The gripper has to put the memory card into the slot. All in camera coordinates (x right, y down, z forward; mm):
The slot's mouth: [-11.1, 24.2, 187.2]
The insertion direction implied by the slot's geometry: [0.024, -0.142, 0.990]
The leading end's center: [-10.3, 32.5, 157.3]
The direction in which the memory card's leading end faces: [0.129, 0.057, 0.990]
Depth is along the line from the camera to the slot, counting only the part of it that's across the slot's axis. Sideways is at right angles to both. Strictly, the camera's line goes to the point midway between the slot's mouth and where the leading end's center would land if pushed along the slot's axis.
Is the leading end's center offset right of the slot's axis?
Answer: yes
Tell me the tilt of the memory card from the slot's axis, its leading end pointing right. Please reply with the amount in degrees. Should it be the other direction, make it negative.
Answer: 9
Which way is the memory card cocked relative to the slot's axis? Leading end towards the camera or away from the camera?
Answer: away
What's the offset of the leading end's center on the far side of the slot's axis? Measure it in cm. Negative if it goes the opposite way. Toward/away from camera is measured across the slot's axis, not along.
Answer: 0.35
